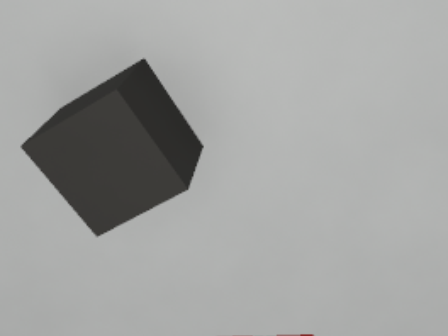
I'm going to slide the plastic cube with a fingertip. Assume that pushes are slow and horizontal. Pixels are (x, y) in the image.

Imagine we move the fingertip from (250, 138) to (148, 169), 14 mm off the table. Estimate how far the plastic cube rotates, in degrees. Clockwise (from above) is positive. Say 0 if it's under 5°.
50
